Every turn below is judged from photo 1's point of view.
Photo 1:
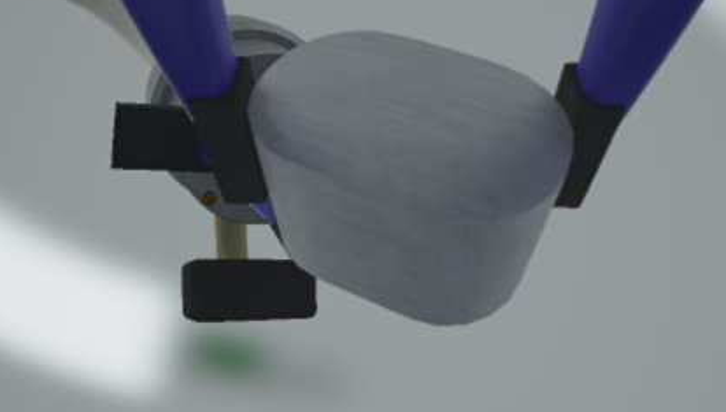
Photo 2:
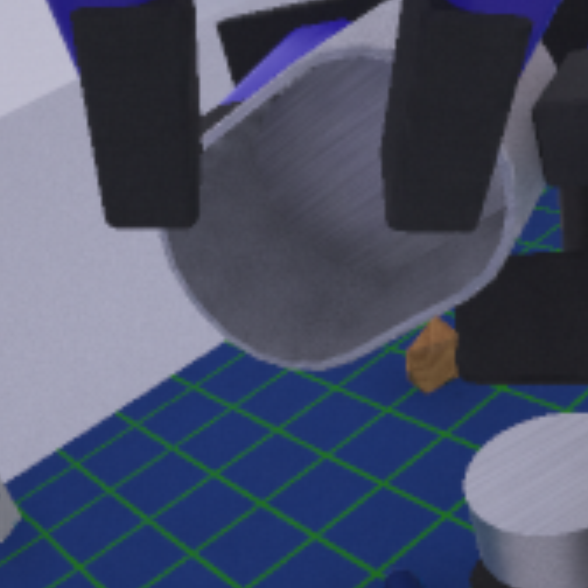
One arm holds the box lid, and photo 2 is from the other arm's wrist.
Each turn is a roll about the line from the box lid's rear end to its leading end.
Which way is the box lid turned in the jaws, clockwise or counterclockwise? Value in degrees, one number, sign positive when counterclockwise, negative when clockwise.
-25.1

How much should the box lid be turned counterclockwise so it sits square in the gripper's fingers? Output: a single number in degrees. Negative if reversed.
25.1
